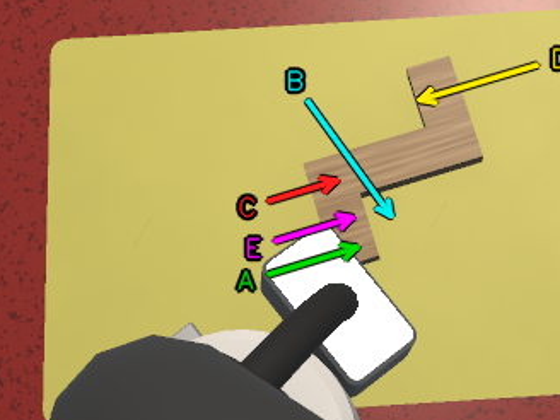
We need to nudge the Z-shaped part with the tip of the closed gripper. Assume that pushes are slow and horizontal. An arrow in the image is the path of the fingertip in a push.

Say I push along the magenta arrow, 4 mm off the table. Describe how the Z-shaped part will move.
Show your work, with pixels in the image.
The push goes from (275, 240) to (352, 217).
In the image, it goes mostly right.
The center of mass is at (393, 162).
The push's line passes below the center of mass.
Pushing right, below the center of mass, turns it counterclockwise.
Answer: It slides, and turns counterclockwise by about 10° (seen from above).
